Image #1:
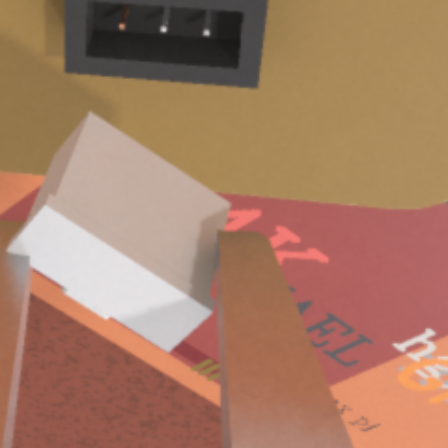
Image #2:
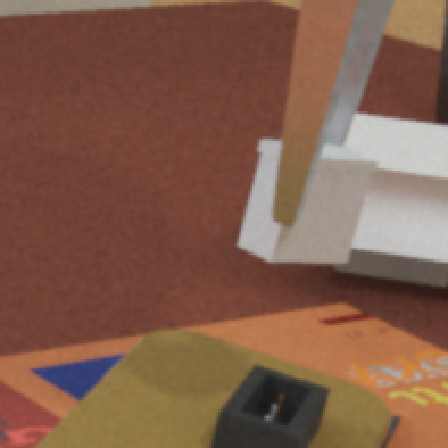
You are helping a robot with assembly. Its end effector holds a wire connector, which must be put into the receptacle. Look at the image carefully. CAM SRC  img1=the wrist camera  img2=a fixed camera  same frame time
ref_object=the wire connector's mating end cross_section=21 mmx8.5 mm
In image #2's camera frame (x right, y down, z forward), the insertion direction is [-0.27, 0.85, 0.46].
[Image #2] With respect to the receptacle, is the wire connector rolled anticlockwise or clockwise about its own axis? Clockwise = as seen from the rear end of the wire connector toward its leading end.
Clockwise
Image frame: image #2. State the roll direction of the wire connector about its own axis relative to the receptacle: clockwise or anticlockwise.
Clockwise
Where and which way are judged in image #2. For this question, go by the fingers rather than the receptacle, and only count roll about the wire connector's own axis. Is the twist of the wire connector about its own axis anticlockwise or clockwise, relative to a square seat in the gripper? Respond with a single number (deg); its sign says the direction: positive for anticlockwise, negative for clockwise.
-31
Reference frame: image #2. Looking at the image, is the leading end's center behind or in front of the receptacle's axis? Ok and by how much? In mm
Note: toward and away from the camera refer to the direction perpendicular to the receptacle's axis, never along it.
Behind, 0.4 mm
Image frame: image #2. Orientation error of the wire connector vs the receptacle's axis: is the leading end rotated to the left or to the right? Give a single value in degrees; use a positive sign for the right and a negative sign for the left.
0
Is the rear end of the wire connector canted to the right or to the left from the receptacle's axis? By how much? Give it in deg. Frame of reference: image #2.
0 deg
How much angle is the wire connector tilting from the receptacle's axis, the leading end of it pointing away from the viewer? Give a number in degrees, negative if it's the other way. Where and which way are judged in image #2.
-5
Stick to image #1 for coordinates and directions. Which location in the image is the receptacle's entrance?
[162, 35]
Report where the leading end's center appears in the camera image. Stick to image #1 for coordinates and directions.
[142, 176]
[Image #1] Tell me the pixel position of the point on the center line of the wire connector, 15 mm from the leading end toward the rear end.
[117, 254]
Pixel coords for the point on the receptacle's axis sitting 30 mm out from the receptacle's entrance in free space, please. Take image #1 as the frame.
[140, 162]
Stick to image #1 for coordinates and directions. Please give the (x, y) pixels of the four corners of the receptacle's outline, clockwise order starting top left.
[86, 0], [244, 11], [238, 69], [85, 56]
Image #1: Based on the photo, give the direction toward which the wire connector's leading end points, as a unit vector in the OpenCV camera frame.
[0.27, -0.60, 0.75]
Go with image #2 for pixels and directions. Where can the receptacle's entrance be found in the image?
[276, 399]
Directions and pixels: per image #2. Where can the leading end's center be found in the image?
[292, 255]
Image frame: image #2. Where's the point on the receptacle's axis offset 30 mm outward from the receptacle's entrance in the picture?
[315, 250]
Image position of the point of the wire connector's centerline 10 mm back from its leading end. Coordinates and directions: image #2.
[307, 202]
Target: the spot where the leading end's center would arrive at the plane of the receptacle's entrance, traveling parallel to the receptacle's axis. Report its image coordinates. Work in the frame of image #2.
[257, 393]
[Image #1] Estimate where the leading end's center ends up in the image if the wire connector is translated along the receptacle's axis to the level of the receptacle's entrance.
[162, 58]
